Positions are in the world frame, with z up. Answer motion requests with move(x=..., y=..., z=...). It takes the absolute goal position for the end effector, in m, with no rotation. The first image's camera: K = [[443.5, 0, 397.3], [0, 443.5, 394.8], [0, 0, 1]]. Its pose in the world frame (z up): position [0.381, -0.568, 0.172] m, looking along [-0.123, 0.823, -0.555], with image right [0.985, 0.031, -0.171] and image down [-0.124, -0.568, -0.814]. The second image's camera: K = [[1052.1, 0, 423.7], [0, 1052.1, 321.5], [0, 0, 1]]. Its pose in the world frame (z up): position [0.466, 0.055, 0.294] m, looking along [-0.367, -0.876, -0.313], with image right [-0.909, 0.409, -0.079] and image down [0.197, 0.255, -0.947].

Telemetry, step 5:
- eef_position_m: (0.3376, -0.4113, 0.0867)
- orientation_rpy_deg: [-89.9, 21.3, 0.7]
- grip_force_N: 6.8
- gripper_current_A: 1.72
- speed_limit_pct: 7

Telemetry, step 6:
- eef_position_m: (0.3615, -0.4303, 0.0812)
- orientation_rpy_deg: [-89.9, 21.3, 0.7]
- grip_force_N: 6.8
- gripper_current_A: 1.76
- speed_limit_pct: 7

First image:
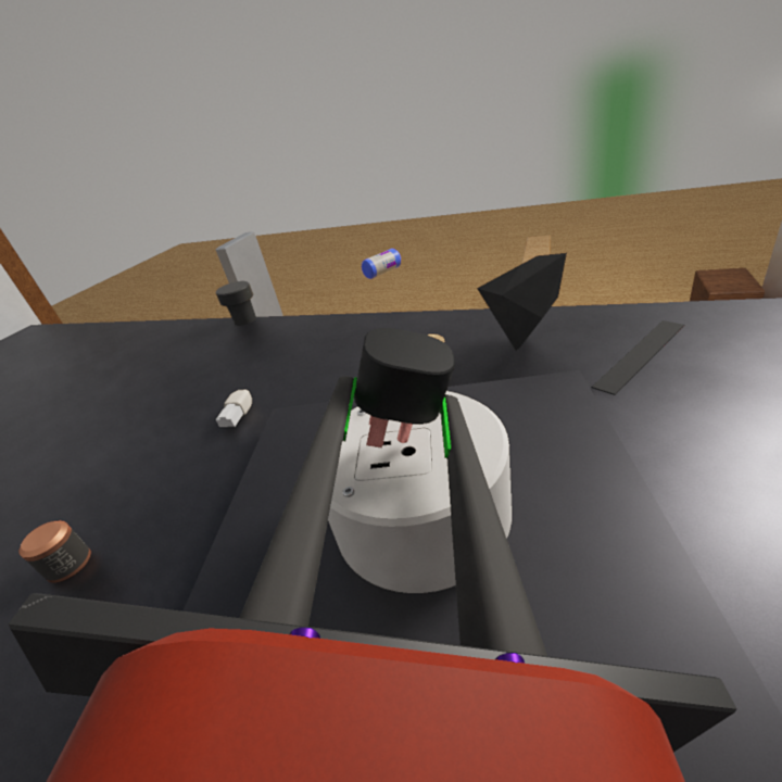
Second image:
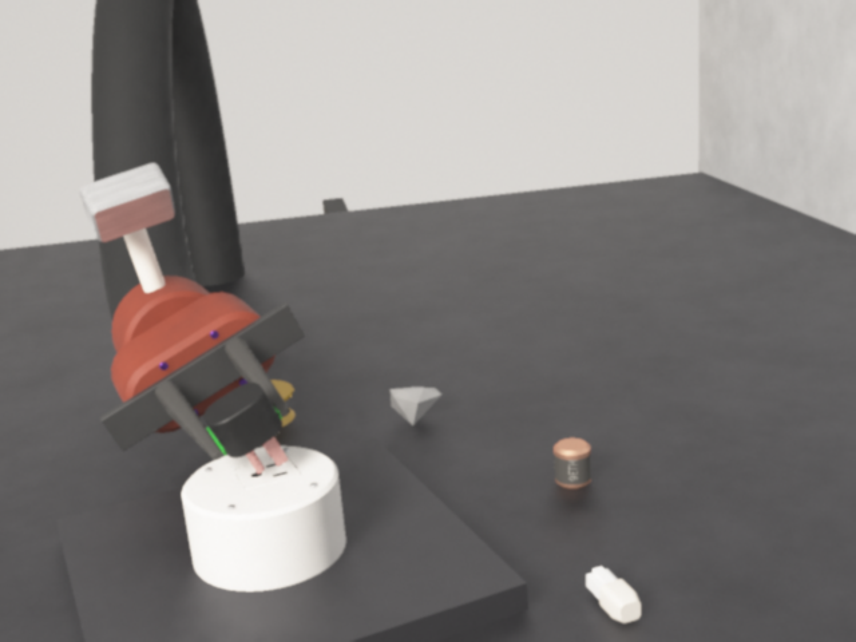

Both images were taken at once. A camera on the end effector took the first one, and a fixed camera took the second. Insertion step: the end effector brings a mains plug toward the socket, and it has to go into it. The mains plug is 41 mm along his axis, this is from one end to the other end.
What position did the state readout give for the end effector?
(0.3615, -0.4303, 0.0812)

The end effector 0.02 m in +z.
move(x=0.3615, y=-0.4303, z=0.1012)
